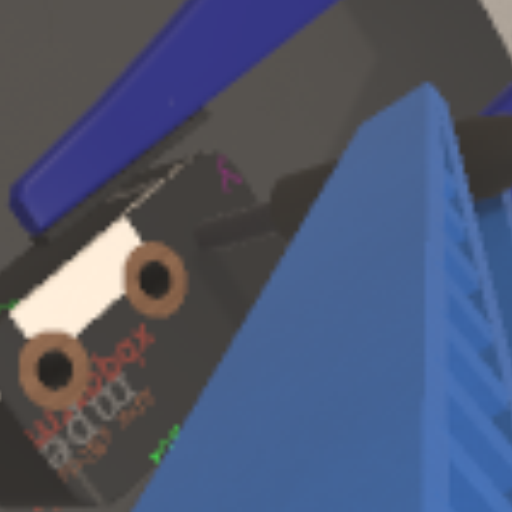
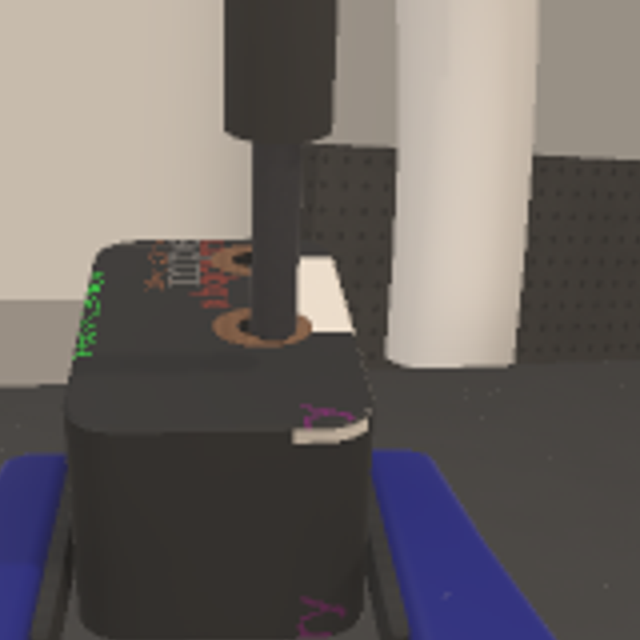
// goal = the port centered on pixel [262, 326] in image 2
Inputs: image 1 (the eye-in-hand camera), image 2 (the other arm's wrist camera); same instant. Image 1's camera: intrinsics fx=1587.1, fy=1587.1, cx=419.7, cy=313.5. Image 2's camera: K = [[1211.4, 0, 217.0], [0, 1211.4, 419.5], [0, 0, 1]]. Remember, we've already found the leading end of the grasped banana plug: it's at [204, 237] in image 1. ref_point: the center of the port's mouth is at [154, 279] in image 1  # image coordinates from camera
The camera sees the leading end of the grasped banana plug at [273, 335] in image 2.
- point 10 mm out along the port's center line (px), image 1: [202, 268]
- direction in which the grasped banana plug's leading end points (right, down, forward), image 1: [-0.70, 0.14, 0.70]
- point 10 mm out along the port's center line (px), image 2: [263, 222]
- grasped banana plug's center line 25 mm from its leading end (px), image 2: [280, 36]
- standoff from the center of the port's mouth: 2.5 mm
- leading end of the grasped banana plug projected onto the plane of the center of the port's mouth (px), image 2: [273, 361]
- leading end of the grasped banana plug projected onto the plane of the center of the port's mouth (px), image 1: [192, 240]

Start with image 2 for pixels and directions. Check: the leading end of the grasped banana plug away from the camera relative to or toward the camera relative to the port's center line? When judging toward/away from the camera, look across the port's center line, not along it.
toward

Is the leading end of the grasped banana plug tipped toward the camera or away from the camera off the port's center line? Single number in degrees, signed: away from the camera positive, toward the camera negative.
+2

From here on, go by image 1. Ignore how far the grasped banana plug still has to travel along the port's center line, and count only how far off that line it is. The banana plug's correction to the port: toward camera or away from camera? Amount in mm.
Toward camera, 7.0 mm.

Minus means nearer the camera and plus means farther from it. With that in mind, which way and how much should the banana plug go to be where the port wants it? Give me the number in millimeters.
-7.0 mm
